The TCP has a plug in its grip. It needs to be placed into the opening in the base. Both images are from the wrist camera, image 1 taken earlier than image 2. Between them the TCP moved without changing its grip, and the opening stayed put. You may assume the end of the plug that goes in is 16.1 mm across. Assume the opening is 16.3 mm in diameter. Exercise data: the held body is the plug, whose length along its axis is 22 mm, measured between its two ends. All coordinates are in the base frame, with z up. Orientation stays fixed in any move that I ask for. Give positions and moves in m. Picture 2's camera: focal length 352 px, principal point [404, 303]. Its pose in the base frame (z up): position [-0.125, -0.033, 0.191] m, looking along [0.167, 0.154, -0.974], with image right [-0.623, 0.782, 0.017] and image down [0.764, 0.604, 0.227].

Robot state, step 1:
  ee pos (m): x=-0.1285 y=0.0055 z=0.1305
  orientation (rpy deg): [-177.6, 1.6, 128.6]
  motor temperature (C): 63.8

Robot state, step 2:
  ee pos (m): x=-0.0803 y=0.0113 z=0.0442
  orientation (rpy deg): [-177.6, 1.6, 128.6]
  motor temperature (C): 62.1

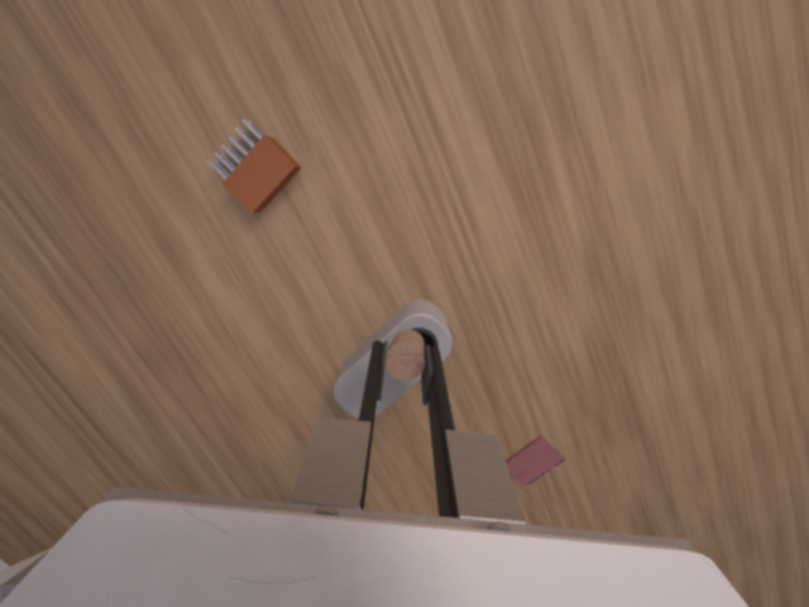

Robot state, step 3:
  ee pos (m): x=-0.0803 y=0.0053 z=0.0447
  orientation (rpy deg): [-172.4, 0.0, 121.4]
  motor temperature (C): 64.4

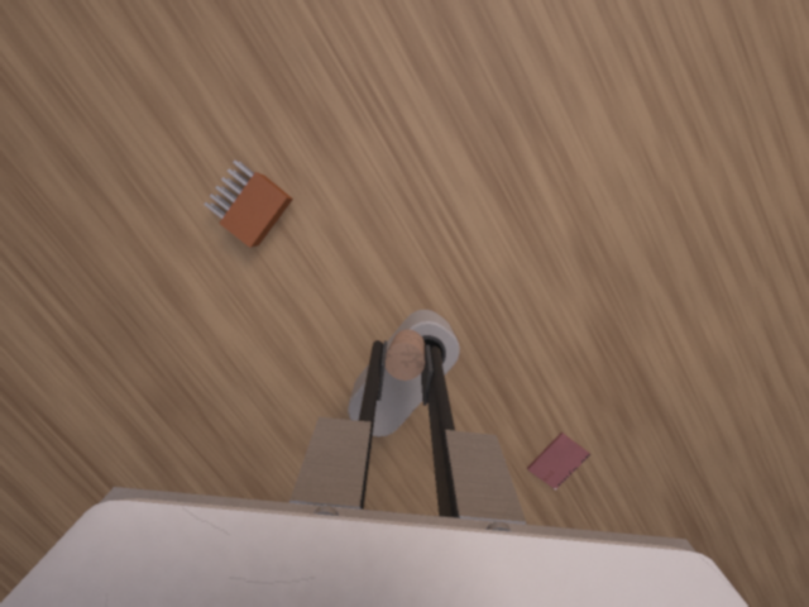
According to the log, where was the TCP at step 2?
x=-0.0803 y=0.0113 z=0.0442
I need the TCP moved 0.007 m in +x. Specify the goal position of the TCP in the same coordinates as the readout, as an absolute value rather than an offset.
x=-0.0733 y=0.0053 z=0.0447
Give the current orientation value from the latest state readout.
[-172.4, 0.0, 121.4]
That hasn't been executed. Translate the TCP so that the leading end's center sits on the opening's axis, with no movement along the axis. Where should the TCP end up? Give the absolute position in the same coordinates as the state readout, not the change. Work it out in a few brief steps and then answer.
Now at x=-0.0803 y=0.0053 z=0.0447
Move by x=-0.0010 y=0.0114 z=0.0000
x: -0.0803 - 0.0010 = -0.0813
y: 0.0053 + 0.0114 = 0.0167
z: 0.0447 + 0.0000 = 0.0447
Final answer: x=-0.0813 y=0.0167 z=0.0447
